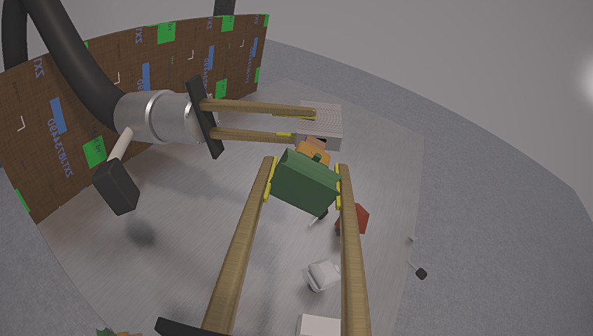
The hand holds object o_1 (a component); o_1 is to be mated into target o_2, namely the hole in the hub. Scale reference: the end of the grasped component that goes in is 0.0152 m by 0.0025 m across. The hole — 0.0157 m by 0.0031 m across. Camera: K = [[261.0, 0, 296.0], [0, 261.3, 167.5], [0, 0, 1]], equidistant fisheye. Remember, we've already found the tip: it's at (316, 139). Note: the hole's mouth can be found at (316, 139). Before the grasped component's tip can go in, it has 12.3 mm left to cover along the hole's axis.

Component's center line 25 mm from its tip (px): (310, 160)
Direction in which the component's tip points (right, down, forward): [0.22, -0.64, 0.74]
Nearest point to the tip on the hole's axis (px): (315, 149)
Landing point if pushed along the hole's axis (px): (317, 130)
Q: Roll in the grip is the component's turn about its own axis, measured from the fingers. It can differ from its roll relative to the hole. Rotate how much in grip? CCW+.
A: +22°
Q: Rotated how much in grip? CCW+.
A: -22°
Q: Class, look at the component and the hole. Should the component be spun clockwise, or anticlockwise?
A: anticlockwise
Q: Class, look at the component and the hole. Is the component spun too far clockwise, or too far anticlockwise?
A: clockwise
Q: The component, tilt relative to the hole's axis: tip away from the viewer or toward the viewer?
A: Away
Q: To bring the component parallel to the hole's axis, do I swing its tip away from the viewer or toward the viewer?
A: Toward
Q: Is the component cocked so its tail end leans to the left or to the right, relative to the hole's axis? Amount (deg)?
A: Left, 7°
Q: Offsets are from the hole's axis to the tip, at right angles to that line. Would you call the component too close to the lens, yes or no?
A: Yes
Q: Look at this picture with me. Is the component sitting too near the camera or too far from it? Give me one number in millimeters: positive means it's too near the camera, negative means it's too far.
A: +9.6 mm
